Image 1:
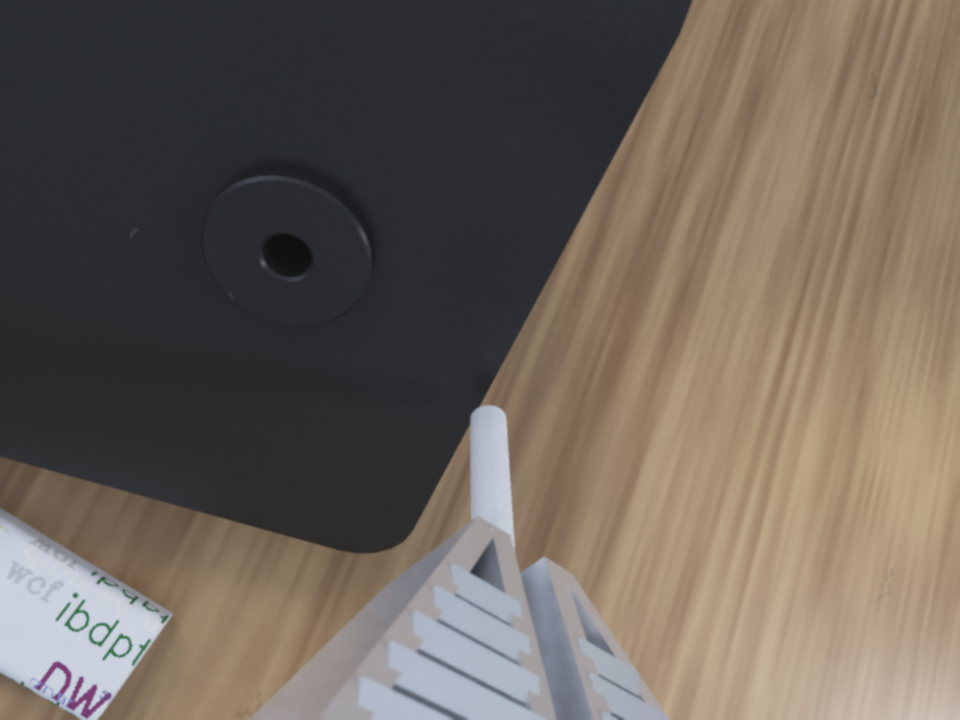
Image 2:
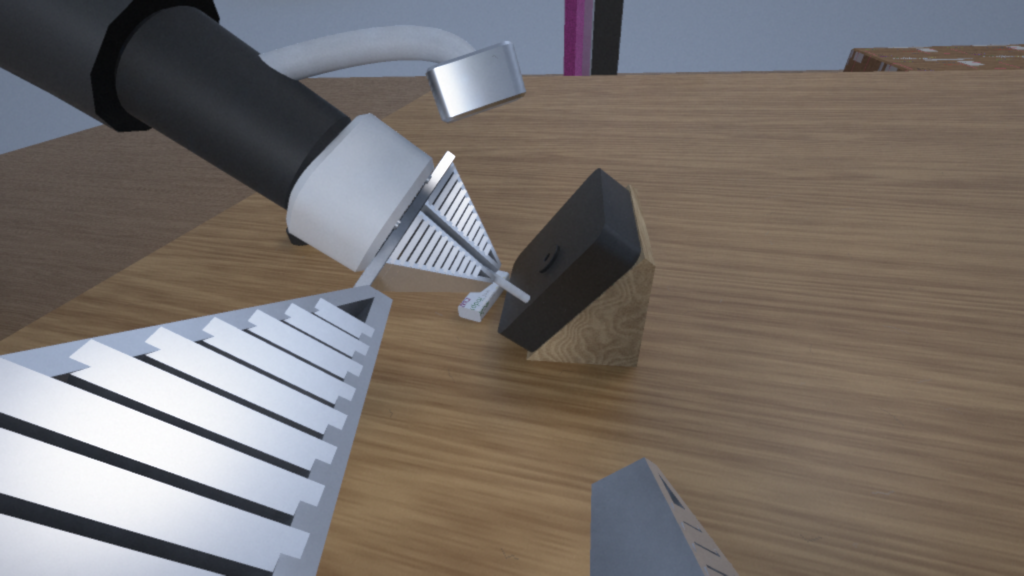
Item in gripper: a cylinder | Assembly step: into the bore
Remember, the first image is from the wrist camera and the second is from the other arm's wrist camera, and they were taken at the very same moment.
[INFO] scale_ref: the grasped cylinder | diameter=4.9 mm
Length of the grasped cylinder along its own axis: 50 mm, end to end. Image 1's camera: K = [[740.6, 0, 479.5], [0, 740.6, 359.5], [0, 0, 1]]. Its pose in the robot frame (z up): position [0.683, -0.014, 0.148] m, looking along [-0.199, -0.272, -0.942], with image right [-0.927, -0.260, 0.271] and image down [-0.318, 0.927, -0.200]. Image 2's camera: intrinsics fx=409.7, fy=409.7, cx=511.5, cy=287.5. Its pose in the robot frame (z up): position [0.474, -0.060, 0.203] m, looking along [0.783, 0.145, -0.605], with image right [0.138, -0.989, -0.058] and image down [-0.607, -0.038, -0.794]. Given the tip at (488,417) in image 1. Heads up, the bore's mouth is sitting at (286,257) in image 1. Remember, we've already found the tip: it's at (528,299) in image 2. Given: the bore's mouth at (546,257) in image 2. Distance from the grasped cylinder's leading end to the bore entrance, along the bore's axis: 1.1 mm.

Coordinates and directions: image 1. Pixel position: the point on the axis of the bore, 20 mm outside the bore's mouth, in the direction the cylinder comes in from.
(236,358)
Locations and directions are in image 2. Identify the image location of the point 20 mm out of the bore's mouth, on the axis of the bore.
(521,239)
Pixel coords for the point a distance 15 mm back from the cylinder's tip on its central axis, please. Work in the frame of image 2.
(507,286)
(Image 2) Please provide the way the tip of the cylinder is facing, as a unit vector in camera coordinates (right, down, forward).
[0.79, 0.52, 0.31]
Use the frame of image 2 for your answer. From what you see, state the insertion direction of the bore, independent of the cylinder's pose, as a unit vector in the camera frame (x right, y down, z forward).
[0.81, 0.52, 0.26]
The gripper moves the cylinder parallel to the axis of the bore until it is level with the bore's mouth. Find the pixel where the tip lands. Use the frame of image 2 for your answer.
(529,300)
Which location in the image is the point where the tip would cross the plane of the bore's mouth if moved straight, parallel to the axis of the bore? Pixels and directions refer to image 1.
(488,411)
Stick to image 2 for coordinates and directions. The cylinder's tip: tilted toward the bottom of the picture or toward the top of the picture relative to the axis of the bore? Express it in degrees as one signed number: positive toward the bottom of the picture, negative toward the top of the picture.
1
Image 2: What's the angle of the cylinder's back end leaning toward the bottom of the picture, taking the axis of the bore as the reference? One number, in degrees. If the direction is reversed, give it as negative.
-1
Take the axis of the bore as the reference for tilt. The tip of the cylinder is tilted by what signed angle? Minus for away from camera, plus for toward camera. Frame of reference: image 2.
-3°
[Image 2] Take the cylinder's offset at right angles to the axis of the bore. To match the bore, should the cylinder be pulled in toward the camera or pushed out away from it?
Pushed out
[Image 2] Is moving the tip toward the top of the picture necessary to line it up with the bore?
Yes
